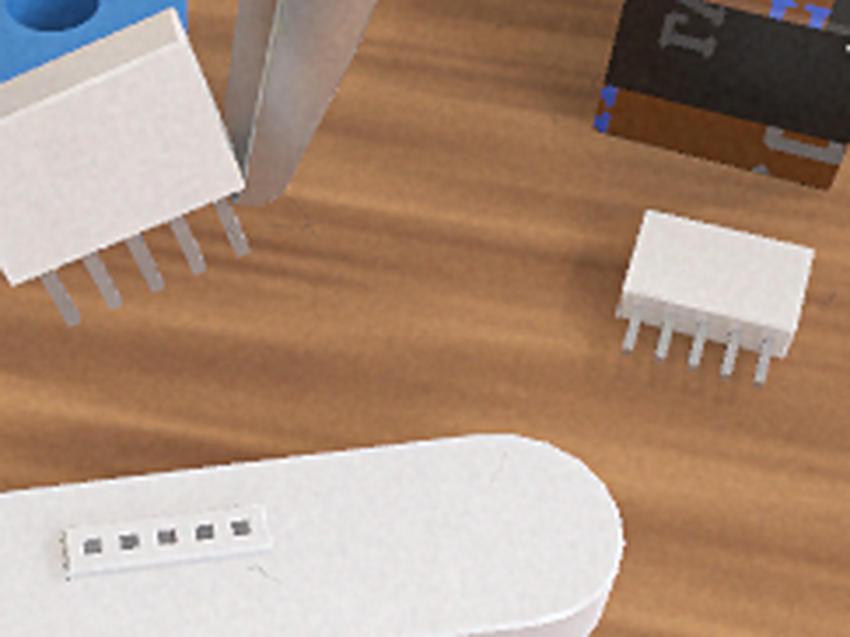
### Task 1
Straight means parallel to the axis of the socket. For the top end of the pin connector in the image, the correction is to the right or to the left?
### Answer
right

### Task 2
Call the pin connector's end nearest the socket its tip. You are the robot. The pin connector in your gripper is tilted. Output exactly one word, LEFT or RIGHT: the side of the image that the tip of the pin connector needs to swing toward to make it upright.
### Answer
LEFT

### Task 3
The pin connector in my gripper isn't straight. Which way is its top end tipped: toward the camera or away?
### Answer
Away from the camera.
